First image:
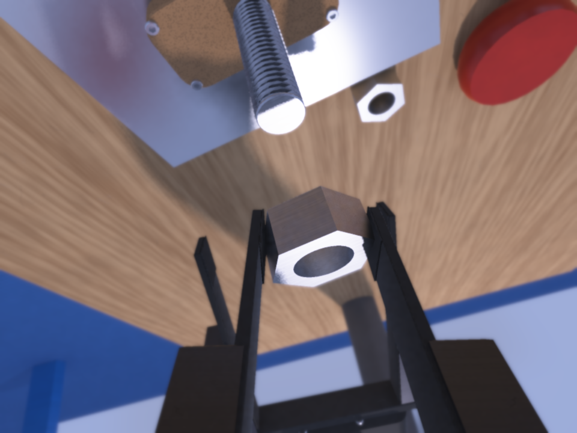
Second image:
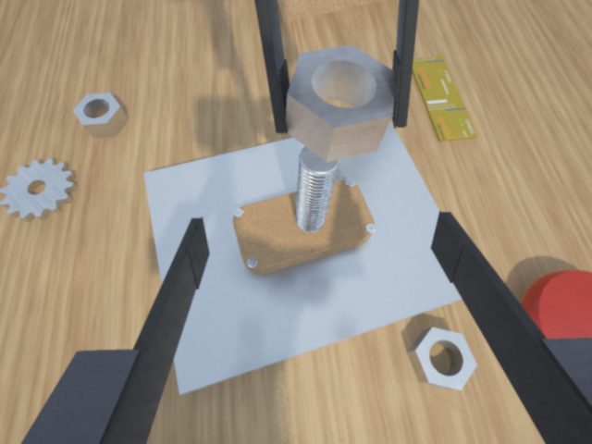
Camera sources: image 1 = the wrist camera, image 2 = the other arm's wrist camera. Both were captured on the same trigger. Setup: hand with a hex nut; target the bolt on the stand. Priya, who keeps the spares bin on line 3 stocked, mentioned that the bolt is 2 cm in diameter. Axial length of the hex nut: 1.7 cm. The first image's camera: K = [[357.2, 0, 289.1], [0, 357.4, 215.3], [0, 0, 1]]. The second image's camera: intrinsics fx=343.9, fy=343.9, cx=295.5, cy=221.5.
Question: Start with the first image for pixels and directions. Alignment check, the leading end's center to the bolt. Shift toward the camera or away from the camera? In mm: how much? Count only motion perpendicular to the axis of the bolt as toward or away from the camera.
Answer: Toward, 13.2 mm
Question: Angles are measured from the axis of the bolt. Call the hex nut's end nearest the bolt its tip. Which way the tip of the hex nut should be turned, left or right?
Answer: It should be turned to the right.
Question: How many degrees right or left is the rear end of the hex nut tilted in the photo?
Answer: 2° right.
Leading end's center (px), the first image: (309, 219)
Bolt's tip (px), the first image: (281, 115)
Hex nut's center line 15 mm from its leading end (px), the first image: (322, 257)
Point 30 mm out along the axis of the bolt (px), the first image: (298, 176)
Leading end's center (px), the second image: (335, 121)
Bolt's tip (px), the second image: (320, 156)
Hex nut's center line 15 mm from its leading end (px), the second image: (343, 88)
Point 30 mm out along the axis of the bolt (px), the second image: (327, 111)
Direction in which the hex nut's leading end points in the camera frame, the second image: [-0.06, 0.44, 0.90]
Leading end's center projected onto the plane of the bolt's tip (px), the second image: (323, 179)
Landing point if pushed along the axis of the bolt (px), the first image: (287, 139)
